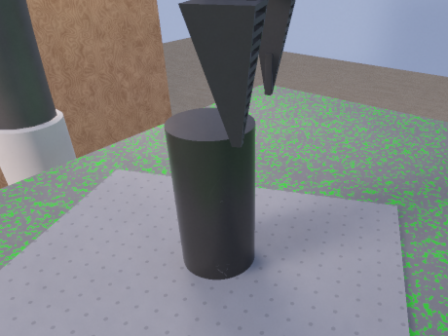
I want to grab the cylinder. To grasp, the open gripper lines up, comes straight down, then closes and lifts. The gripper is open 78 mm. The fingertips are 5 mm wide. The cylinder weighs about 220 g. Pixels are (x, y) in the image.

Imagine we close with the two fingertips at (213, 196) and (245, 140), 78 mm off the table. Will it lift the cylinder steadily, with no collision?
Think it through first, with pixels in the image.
Way in: clear.
The fingers overlap it by 27 mm from their tips.
Width at the pads: 50 mm
Once gripped, the pads press on it about 25° from head-on.
Weight: about 220 g
Center of mass: (215, 196), 13 mm horizontally from the middle of where it's gripped
The pads can hold that.
Answer: Yes
